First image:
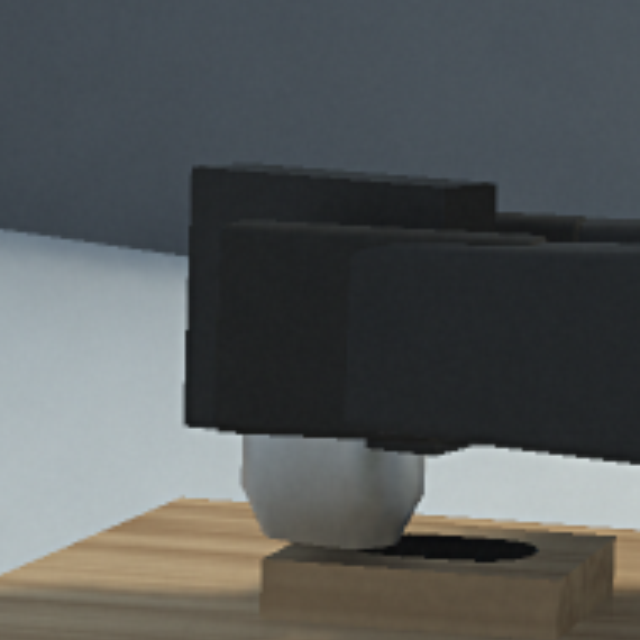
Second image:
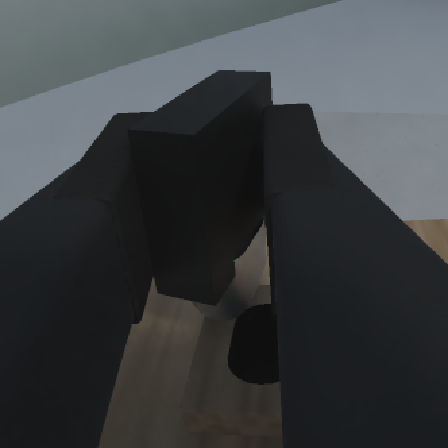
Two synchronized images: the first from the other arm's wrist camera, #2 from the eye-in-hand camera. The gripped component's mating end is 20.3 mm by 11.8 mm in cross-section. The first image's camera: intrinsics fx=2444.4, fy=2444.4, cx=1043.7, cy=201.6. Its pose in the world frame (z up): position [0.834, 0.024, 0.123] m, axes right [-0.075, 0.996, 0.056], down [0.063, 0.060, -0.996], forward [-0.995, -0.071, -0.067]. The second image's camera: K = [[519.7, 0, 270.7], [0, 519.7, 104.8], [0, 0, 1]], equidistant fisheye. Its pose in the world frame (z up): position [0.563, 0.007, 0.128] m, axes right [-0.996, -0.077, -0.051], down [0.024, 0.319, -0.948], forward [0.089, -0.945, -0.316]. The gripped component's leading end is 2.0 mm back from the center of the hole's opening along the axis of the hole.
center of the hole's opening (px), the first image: x=445, y=547
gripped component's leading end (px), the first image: x=331, y=536
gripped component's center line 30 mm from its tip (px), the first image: x=341, y=259
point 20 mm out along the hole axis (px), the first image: x=452, y=367
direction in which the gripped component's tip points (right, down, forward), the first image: [-0.06, 1.00, 0.07]
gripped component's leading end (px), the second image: x=229, y=295
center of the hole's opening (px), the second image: x=265, y=340
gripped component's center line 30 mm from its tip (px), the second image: x=213, y=149
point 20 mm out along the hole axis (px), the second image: x=258, y=247
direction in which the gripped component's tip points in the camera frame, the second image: [0.05, 0.95, 0.32]
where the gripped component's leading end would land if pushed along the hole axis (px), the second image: x=230, y=302
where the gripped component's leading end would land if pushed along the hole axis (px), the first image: x=330, y=554
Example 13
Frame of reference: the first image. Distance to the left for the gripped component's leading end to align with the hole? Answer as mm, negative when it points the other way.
-12
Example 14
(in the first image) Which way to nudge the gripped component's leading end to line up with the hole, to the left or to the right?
right
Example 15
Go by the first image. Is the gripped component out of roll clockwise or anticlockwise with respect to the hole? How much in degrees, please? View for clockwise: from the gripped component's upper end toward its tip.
clockwise, 14 degrees
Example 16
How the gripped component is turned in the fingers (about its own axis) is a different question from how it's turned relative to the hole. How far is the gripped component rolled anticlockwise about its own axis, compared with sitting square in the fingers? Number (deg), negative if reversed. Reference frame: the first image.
-20
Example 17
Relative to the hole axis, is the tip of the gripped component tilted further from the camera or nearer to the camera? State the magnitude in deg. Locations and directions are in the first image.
0 degrees
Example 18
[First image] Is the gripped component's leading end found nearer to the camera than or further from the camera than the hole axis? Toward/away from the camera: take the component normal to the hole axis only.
nearer
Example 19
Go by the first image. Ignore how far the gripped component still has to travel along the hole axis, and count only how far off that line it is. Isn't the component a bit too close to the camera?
Yes
